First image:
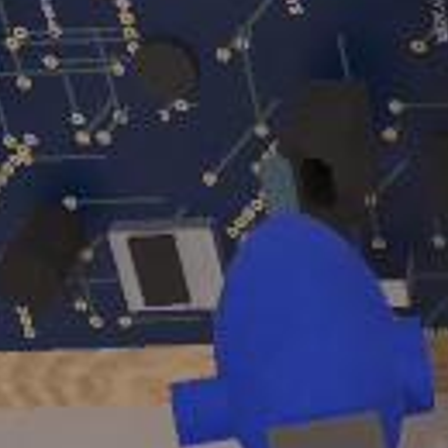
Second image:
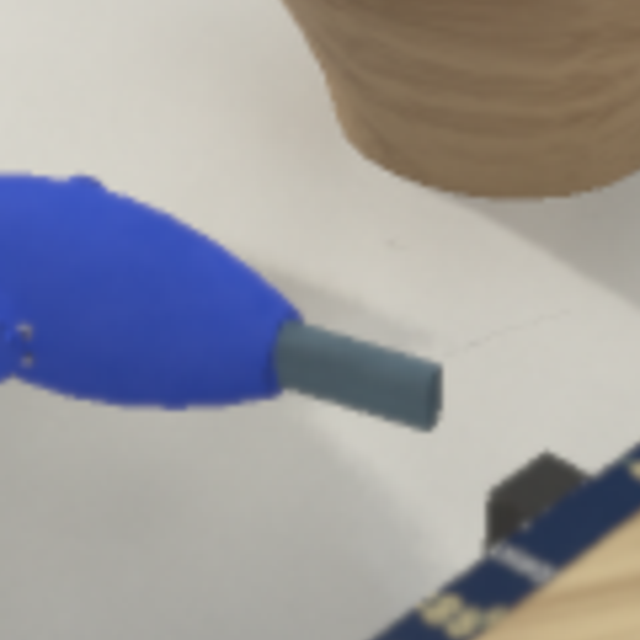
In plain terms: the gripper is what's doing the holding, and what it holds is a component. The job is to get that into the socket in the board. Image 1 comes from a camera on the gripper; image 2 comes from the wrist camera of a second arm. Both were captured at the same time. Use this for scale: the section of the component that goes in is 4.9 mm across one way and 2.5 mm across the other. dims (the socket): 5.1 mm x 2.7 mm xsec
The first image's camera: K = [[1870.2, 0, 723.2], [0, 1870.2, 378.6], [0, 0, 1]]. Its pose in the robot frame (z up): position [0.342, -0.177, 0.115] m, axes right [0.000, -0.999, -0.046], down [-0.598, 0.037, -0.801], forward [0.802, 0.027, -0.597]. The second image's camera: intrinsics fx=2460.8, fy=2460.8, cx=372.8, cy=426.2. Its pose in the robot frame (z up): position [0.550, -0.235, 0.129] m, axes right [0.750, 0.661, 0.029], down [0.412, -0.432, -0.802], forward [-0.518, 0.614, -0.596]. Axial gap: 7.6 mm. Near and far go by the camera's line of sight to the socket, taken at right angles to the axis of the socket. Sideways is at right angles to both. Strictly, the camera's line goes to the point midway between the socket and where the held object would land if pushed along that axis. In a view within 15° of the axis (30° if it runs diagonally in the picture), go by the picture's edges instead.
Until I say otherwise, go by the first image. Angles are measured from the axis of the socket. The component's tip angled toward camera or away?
away

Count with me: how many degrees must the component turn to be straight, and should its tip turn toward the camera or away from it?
7 degrees, toward the camera.

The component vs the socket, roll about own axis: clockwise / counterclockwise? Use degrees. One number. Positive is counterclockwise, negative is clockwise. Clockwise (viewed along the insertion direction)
-3

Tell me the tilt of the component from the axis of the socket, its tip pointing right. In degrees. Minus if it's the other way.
-14

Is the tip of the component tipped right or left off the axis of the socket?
left

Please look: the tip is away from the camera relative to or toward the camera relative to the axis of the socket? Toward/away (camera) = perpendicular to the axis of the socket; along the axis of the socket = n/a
toward

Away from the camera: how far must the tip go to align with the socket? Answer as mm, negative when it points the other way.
3.9
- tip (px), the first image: x=277, y=180
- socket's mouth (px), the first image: x=318, y=184
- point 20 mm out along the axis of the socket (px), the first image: x=273, y=318
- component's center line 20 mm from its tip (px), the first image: x=301, y=313
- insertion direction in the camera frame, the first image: [0.00, -0.60, 0.80]
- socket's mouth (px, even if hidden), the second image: x=513, y=522
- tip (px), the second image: x=435, y=399
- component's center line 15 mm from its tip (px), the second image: x=221, y=334
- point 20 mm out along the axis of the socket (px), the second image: x=275, y=390
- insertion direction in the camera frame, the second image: [0.75, 0.41, -0.52]
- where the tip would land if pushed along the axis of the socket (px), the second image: x=531, y=450
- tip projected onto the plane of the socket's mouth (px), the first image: x=294, y=134
